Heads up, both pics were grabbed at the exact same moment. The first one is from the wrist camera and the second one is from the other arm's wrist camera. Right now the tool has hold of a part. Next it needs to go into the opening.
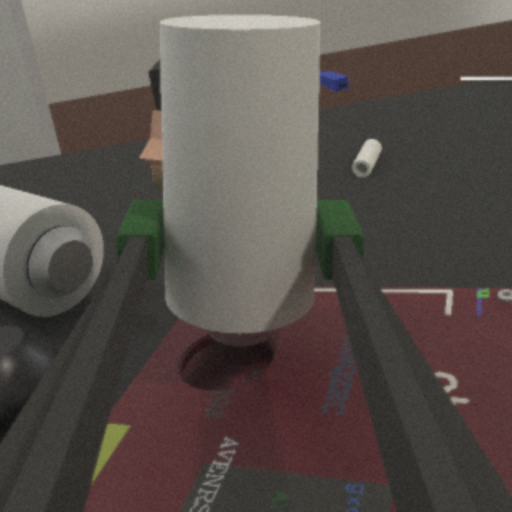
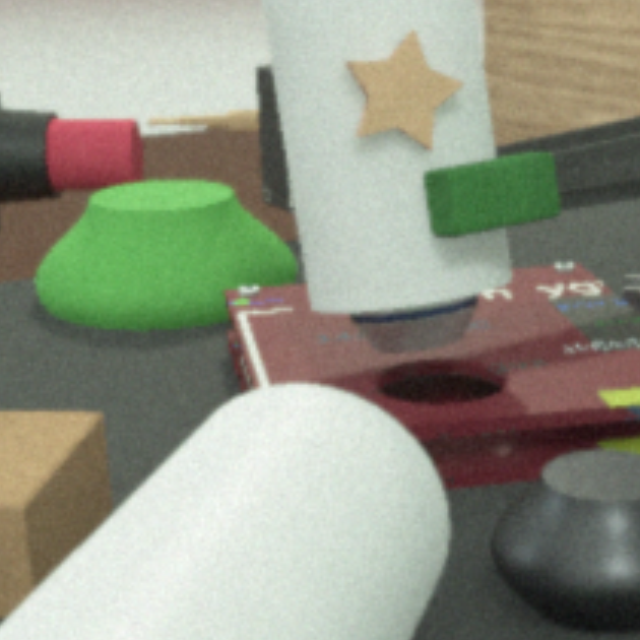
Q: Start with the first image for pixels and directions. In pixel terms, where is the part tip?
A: [240, 328]
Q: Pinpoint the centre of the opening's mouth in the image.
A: [226, 356]
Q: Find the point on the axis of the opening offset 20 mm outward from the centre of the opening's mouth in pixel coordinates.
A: [212, 291]
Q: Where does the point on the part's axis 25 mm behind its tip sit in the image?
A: [240, 242]
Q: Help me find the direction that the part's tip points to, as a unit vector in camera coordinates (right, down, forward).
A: [0.00, 0.98, 0.17]
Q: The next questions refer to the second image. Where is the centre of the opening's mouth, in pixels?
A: [440, 380]
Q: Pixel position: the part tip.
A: [419, 343]
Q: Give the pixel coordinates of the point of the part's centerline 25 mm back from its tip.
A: [401, 219]
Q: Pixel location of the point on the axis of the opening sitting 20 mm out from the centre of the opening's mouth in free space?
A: [439, 284]
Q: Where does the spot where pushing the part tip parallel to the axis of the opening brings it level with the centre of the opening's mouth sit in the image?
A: [420, 375]
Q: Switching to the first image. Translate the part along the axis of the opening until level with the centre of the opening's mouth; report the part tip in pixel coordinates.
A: [244, 349]
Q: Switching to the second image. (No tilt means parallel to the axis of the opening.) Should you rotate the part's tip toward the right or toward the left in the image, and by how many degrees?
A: Toward the left, 7°
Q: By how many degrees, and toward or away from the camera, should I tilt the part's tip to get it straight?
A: 9 degrees, away from the camera.
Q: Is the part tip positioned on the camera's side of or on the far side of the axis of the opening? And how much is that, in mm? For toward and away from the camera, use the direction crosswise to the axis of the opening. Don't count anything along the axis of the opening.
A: 3 mm to the far side
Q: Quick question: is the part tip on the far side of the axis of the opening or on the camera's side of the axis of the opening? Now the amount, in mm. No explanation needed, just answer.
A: 3 mm to the far side
